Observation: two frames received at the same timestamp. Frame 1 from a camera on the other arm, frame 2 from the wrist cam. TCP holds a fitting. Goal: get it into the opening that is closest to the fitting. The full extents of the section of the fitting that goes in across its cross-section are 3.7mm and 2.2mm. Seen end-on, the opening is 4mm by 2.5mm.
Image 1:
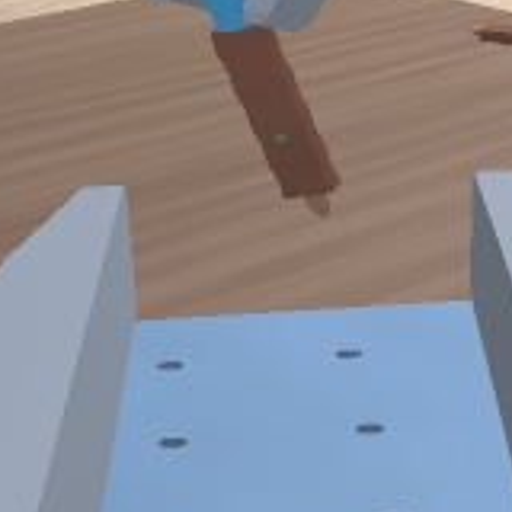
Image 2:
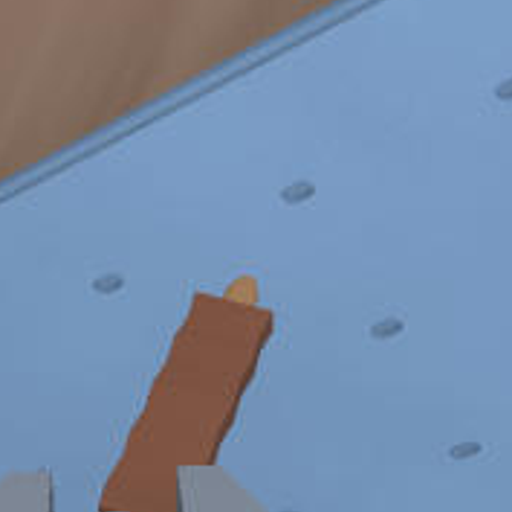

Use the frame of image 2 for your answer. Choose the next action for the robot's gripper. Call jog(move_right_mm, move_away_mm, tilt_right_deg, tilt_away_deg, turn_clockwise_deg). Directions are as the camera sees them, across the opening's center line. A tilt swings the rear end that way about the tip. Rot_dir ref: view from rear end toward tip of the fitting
jog(4.8, 2.0, 15, -16, -32)
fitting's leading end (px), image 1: (324, 215)
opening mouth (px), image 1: (348, 354)
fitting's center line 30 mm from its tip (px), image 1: (246, 44)
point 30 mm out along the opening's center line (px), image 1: (346, 171)
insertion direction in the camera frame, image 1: [0.02, 0.93, 0.35]
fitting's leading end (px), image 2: (248, 279)
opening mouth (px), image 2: (298, 191)
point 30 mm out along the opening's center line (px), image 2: (288, 344)
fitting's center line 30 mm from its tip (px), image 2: (148, 500)
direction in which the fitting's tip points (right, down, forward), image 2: [0.37, -0.79, 0.48]
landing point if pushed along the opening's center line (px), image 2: (258, 174)
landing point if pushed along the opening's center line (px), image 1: (326, 342)
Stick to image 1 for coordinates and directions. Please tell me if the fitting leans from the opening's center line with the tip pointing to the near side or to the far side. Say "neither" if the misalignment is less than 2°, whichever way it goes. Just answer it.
far side
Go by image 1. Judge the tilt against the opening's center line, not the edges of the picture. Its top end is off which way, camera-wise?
Toward the camera.
